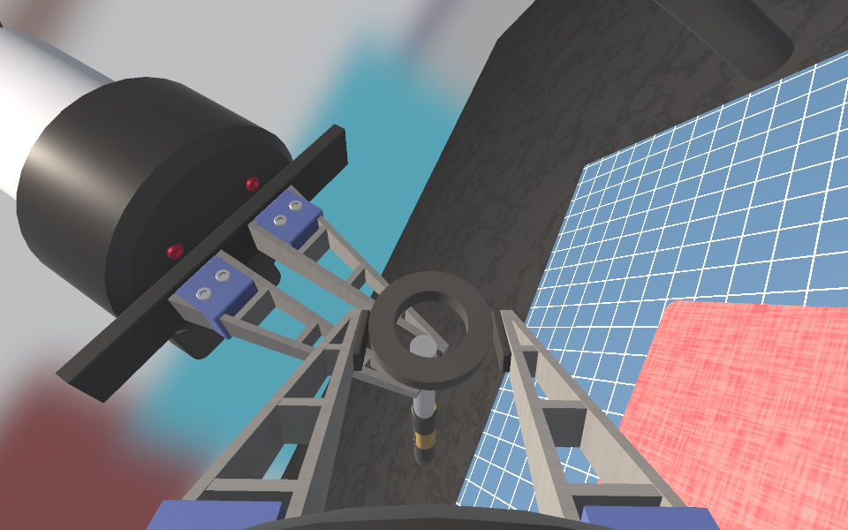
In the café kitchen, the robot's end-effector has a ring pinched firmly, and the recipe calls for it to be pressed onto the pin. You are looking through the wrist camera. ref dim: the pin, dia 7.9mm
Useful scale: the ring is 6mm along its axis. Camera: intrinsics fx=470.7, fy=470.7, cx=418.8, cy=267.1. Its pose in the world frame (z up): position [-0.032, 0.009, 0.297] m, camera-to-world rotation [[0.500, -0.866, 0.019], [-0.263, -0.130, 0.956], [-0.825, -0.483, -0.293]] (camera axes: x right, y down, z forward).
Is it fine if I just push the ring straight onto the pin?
Yes. It's lined up and straight, so guide it straight on.
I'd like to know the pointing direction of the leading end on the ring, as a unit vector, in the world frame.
[-0.47, 0.71, -0.52]
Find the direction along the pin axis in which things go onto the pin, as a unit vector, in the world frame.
[-0.47, 0.71, -0.53]
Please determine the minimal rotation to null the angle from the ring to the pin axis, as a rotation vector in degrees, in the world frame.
[0, 0, 0]
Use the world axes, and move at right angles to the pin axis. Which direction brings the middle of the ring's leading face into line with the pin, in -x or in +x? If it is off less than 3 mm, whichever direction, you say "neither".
neither
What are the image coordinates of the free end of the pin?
(423, 347)
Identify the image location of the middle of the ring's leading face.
(430, 332)
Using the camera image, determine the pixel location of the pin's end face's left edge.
(409, 347)
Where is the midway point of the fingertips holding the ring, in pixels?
(430, 318)
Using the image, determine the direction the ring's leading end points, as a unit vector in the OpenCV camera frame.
[0.01, 0.57, 0.82]
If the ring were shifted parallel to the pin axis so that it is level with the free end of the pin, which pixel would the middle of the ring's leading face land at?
(430, 349)
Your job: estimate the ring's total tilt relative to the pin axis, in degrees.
0
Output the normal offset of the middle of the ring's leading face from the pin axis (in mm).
2.2
